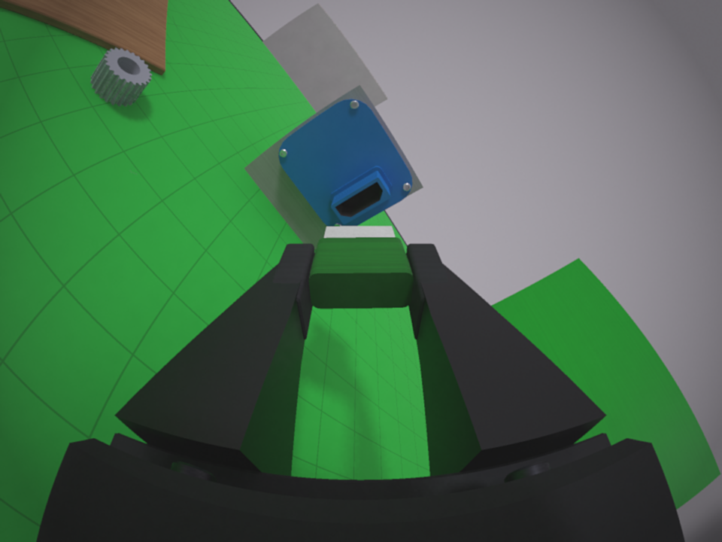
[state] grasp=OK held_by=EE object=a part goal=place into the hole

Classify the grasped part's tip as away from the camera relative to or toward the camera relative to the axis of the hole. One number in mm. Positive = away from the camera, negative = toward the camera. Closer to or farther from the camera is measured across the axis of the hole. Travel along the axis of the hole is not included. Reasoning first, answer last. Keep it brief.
Tip at [359, 236], hole at [360, 201]
Gap along the axis ≈ 35.9 mm
Pushed straight in, it lands at [361, 203]
Its miss has a component of 1.4 px away from the camera
Scale that way ≈ 2.0 px/mm
Offset = 1.4 / 2.0 = 0.7 mm
Answer: +0.7

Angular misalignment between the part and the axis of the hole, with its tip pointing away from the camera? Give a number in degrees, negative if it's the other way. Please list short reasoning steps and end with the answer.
Tip at [359, 236]
30 mm back along its center line: [360, 281]
If it were straight, that would be at [356, 285]
The difference has a component of 3.9 px toward the camera
At about 3.05 px/mm, that's 3.9 / 3.05 = 1.3 mm
Its rear end leans asin(1.3 / 30) = 2° that way, so its tip points away from the camera
Answer: +2

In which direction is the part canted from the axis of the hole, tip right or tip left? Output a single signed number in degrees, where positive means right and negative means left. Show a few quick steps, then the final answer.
Tip at [359, 236]
30 mm back along its center line: [360, 281]
If it were straight, that would be at [356, 285]
The difference has a component of 4.7 px right
At about 3.74 px/mm, that's 4.7 / 3.74 = 1.3 mm
Its rear end leans asin(1.3 / 30) = 2° that way, so its tip points left
Answer: -2

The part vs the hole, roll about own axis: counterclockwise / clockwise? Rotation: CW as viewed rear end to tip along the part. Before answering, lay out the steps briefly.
Across its tip, its midline runs from [327, 236] to [391, 236]
Matched to the hole, that would run from [332, 252] to [386, 220]
So it's rolled about 33° clockwise
Answer: clockwise

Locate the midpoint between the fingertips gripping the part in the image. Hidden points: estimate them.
[360, 263]

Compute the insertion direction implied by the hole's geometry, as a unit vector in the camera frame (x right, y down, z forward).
[0.02, -0.54, 0.84]

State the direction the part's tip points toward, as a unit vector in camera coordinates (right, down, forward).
[-0.02, -0.50, 0.86]
